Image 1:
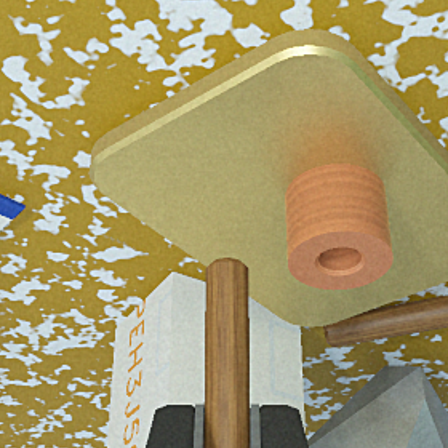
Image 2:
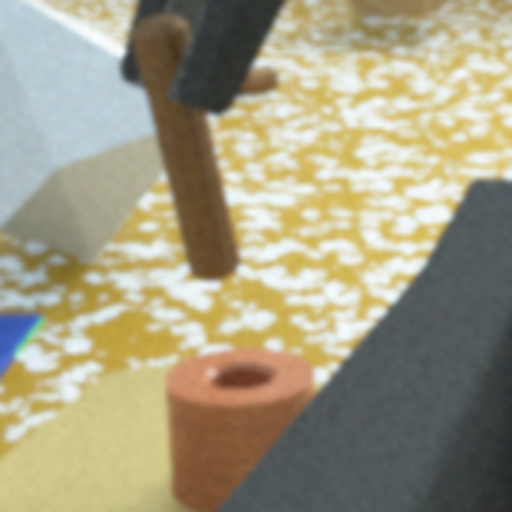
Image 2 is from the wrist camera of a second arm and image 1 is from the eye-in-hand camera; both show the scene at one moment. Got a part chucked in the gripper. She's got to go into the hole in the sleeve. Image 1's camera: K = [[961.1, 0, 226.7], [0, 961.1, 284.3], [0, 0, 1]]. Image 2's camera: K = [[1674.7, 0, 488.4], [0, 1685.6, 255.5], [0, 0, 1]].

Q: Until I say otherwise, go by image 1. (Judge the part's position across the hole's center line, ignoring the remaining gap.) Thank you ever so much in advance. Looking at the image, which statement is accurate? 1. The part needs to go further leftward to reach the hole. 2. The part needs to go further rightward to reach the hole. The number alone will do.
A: 2
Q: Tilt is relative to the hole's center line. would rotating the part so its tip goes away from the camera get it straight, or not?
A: yes
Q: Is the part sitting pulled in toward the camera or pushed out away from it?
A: Pulled in toward the camera, 10.0 mm.
